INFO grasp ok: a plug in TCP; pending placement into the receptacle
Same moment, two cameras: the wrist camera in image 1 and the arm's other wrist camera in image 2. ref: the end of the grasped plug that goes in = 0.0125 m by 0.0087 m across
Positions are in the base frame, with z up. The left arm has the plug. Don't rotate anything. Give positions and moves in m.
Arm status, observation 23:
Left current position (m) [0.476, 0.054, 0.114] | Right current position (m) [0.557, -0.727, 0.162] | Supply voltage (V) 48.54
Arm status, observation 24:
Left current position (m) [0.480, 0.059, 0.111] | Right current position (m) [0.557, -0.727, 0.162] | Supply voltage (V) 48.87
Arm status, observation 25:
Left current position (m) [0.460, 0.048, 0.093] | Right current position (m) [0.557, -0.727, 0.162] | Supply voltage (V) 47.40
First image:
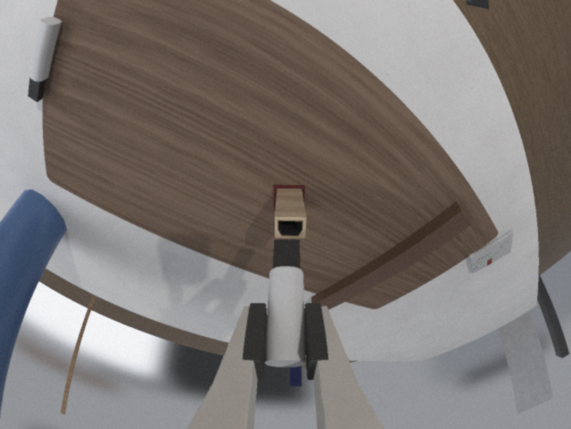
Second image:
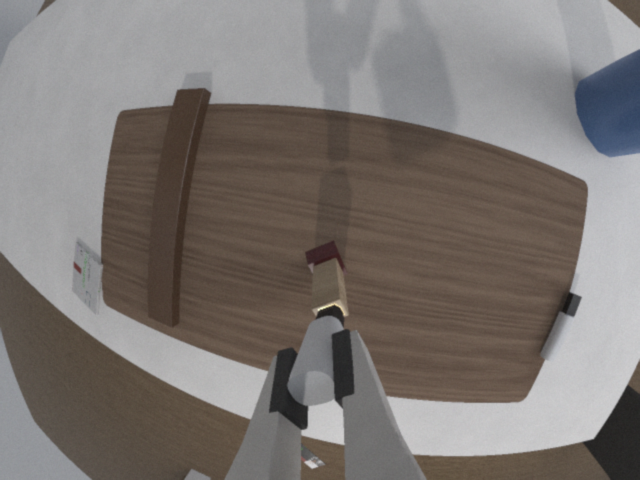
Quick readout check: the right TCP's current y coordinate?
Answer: -0.727 m
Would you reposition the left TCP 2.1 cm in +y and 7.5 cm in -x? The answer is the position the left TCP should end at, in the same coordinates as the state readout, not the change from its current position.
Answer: [0.385, 0.069, 0.093]
